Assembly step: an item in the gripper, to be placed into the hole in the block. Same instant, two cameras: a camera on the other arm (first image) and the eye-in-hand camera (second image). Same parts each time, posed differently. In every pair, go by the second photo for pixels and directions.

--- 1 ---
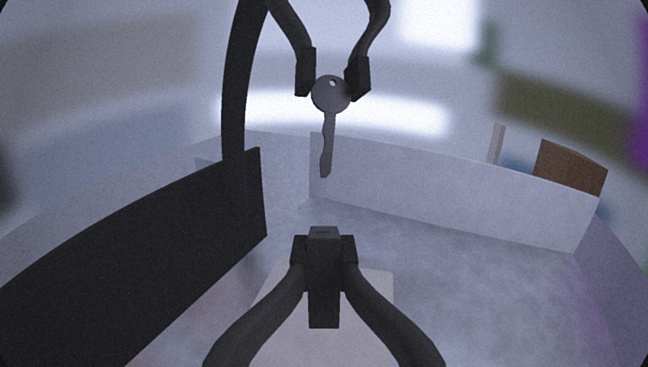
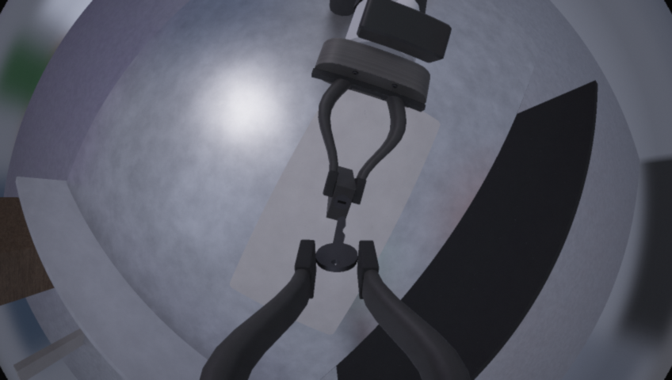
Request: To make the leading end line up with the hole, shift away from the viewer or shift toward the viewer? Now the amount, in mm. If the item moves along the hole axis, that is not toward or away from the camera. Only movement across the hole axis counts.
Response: 1.4 mm away

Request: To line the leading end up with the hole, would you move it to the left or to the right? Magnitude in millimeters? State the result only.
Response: 0.5 mm left

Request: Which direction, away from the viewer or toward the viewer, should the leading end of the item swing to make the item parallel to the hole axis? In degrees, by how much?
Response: 2° toward

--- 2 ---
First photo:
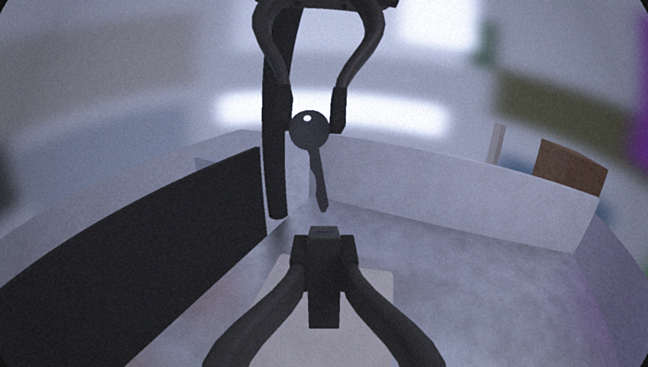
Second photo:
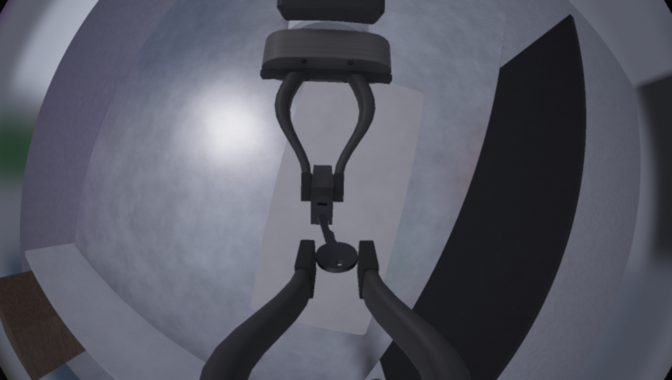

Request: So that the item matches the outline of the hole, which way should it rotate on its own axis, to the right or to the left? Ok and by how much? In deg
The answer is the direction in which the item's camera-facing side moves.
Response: 2° right

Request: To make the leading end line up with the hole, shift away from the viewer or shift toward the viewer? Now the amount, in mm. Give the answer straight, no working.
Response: 3.0 mm toward

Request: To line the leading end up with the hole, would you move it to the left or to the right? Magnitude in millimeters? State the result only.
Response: 0.0 mm

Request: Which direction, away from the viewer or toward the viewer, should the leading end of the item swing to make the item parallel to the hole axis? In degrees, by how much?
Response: 1° away
